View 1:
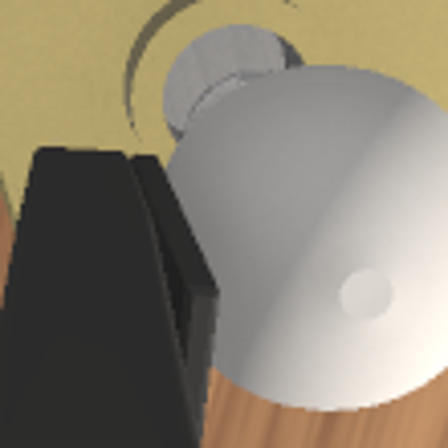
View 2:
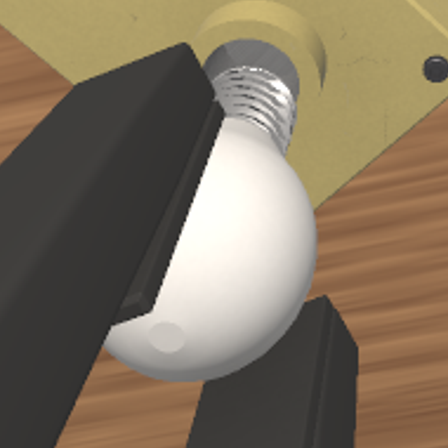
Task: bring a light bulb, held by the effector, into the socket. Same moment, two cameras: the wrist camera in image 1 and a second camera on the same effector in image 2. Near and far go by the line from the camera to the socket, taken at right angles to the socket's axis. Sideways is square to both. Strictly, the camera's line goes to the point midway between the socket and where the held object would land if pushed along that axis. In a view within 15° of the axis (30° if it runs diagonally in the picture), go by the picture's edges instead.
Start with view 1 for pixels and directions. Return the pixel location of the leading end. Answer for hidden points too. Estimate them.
(252, 137)

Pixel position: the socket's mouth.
(237, 98)

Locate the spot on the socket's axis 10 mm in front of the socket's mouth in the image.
(255, 121)

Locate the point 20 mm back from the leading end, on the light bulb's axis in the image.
(296, 197)

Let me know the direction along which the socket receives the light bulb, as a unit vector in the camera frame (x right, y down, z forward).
[-0.03, -0.22, 0.97]

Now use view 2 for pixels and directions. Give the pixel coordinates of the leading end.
(250, 106)

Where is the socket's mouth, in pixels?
(250, 82)

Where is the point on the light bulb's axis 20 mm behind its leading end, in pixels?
(219, 192)

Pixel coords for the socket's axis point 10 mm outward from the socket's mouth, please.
(235, 120)

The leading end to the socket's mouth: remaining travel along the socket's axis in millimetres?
8.0 mm

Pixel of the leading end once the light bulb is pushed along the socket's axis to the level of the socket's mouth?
(261, 77)

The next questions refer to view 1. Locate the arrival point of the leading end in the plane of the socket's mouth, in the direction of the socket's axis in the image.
(238, 118)

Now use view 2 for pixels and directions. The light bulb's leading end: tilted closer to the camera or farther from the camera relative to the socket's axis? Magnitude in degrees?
1.3 deg farther

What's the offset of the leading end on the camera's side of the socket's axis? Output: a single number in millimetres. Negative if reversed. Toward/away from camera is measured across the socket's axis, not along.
1.6

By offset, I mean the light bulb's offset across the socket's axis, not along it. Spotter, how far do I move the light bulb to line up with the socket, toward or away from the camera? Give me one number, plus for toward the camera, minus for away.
-1.6 mm
